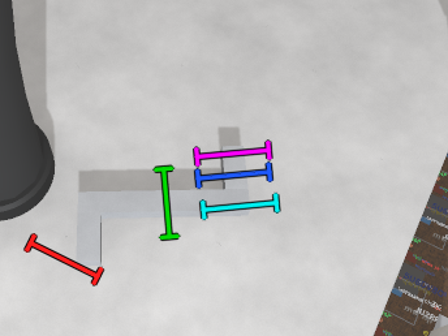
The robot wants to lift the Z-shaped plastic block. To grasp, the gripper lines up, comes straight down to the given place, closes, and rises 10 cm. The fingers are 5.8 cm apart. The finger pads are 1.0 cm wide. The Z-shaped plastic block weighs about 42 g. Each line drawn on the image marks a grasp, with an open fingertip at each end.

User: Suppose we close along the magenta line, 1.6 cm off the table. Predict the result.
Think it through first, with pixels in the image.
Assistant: Open fingertips: (197, 156) and (268, 150)
Way in: clear.
Between the pads: nothing. They close 0.3 cm short of it.
Answer: The fingers miss it, and close on air.
